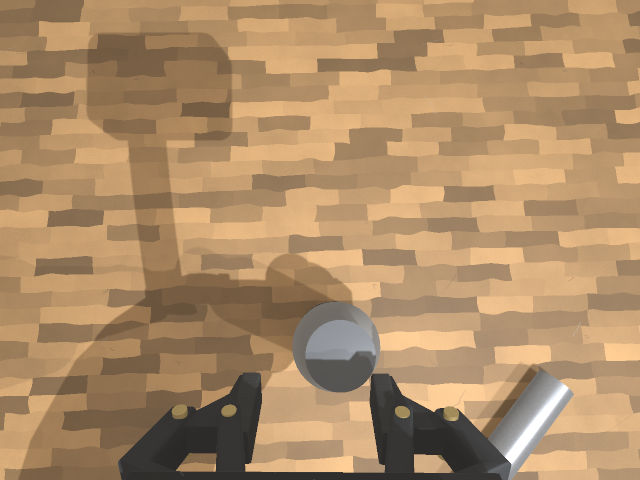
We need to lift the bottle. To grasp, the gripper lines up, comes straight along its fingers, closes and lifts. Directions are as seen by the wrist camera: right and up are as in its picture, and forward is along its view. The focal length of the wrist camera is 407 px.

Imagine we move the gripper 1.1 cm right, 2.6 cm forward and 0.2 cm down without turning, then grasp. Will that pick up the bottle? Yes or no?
Yes

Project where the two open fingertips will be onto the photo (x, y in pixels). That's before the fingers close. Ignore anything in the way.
(297, 369) and (389, 370)

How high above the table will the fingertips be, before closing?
10.6 cm

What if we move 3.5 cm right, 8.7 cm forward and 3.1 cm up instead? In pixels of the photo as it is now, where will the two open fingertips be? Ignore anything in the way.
(343, 278) and (411, 279)

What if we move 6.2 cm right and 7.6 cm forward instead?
(394, 336) and (465, 336)

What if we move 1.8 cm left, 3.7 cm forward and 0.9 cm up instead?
(234, 336) and (320, 337)

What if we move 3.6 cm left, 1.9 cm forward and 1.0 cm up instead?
(178, 344) and (274, 345)
